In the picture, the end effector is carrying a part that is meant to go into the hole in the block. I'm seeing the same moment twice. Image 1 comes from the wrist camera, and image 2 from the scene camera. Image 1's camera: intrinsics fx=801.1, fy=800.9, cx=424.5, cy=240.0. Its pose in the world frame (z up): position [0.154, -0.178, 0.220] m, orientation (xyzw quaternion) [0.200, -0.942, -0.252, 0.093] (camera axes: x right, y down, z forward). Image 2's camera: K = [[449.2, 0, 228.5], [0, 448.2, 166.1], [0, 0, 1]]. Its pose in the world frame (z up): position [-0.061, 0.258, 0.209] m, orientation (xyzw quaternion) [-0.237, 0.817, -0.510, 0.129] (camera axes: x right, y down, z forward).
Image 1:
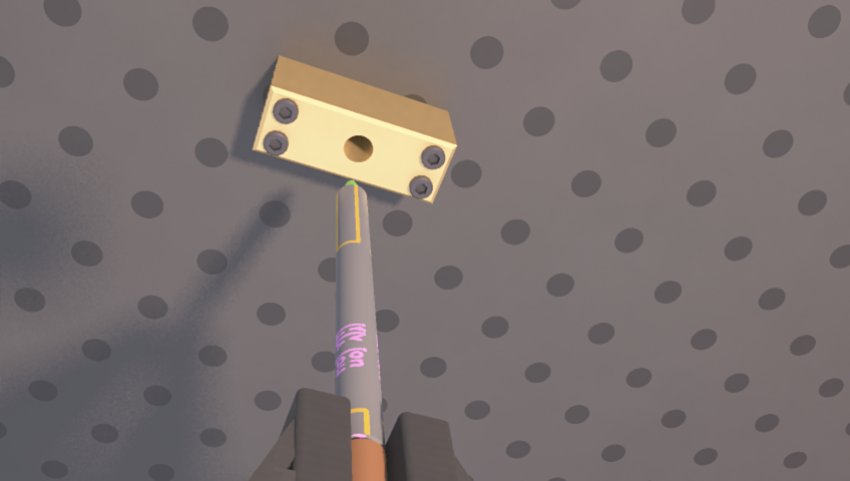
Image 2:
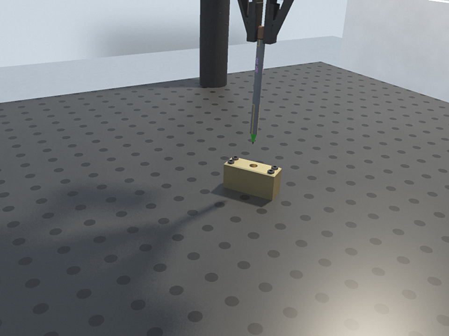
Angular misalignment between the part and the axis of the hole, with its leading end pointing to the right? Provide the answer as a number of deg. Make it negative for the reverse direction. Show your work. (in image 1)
Leading end at (350, 179)
50 mm back along its center line: (354, 282)
If it were straight, that would be at (349, 291)
The difference has a component of 4.5 px to the right
At about 5.05 px/mm, that's 4.5 / 5.05 = 0.9 mm
Its rear end leans asin(0.9 / 50) = 1° that way, so its leading end points to the left
So: -1
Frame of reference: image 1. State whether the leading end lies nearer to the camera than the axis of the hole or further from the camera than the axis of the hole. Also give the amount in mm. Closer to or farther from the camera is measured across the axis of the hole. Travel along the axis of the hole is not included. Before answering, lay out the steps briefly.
Image 1: leading end at (350, 179), hole at (358, 148)
Image 2: leading end at (252, 144), hole at (253, 165)
Let g be the gap along the axis, d the offset away from image 1's camera, and s the offset to the right in image 1
s ≈ -2.0 mm
In image 1 it looks 7.7 mm out along the axis: 0.41 g + 0.91 d + 0.01 s = 7.7
In image 2 it looks 20.5 mm out along the axis: 0.9 g - 0.44 d - 0.03 s = 20.5
Solving: g = 22.0 mm, d = -1.4 mm
So: nearer, 1.4 mm
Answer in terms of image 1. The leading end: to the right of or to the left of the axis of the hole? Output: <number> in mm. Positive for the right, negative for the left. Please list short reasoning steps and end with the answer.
Leading end at (350, 179), hole at (358, 148)
Gap along the axis ≈ 22.1 mm
Pushed straight in, it lands at (351, 143)
Its miss has a component of 7.2 px to the left
Scale that way ≈ 3.62 px/mm
Offset = 7.2 / 3.62 = 2.0 mm
So: -2.0
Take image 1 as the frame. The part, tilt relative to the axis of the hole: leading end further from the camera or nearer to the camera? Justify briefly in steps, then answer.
If it were straight, the part would be seen about 26° from end-on
It's seen about 24° from end-on
Its rear end leans 26 - 24 = 2° nearer to the camera, so its leading end points further from the camera
So: further
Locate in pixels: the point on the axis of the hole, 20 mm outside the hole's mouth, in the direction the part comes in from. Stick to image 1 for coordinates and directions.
(358, 181)
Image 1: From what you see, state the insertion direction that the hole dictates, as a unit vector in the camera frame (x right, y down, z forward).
[-0.07, -0.51, 0.86]
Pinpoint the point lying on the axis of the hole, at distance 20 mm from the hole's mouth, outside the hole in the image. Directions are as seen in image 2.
(254, 146)
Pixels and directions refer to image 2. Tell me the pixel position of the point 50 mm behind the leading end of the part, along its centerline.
(256, 93)
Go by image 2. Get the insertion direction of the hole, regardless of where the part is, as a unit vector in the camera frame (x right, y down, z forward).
[-0.03, 0.89, 0.45]
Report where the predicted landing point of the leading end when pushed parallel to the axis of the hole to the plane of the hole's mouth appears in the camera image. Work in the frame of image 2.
(251, 164)
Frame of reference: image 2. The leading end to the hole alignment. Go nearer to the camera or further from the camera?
nearer
